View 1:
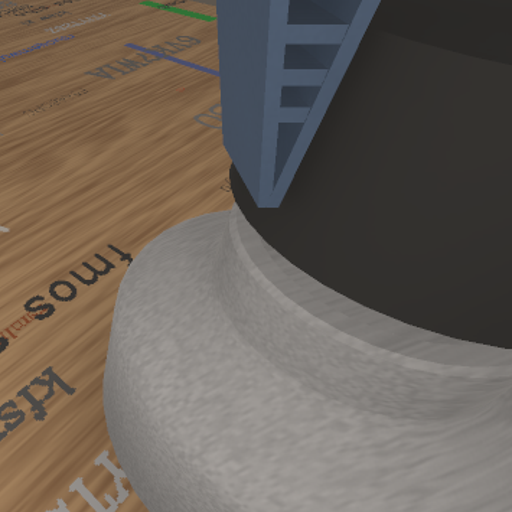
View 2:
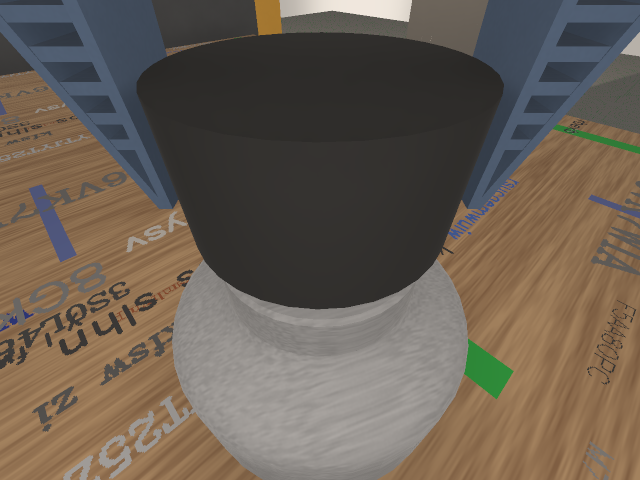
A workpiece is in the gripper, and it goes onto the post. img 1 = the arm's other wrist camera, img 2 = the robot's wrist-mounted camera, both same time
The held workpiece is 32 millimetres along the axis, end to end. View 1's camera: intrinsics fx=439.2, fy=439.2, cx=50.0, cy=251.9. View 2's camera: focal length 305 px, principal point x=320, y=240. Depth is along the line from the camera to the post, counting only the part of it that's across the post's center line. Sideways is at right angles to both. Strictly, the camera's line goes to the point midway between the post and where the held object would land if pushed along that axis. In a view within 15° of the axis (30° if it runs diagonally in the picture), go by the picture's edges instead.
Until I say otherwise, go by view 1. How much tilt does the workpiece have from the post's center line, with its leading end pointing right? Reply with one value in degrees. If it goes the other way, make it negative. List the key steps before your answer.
Leading end at x=409, y=205
20 mm back along its center line: x=489, y=91
If it were straight, that would be at x=489, y=91
The difference has a component of 0.1 px right
At about 8.9 px/mm, that's 0.1 / 8.9 = 0.0 mm
Its top leans asin(0.0 / 20) = 0° that way
Final answer: 0
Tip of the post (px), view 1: x=381, y=245
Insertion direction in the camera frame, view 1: [0.00, 0.72, 0.69]
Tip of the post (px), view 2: x=320, y=234
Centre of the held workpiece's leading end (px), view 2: x=320, y=207
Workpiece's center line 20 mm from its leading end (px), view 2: x=320, y=128
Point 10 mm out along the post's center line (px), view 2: x=320, y=205
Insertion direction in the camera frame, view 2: [0.00, 0.72, 0.69]
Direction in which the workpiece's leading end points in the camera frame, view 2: [0.00, 0.72, 0.69]
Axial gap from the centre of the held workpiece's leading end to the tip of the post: 9.3 mm
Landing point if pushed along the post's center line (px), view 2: x=320, y=234
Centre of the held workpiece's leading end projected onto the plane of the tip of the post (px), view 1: x=381, y=244
